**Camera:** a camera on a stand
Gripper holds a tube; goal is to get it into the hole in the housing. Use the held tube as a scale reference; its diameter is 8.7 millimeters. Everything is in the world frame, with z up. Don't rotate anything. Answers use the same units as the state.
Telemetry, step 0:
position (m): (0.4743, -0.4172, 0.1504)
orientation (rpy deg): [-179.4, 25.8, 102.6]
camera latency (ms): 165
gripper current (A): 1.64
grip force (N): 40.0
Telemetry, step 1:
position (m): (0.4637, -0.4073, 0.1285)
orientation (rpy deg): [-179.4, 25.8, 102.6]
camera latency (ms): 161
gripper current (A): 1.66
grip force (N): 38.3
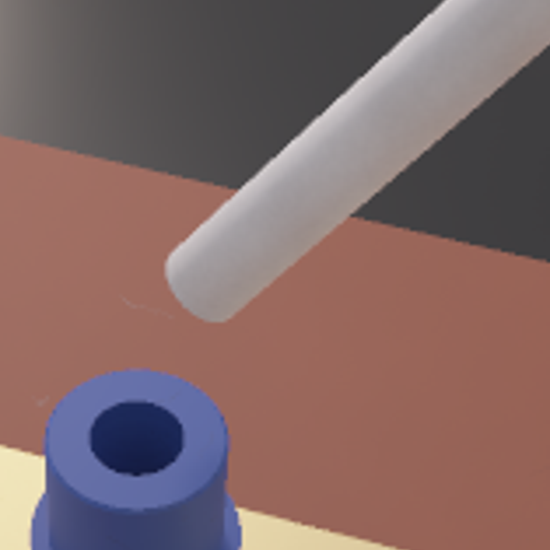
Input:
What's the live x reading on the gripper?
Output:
0.4637 m

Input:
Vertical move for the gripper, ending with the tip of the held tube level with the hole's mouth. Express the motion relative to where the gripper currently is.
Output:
(0.0000, 0.0000, -0.0165)
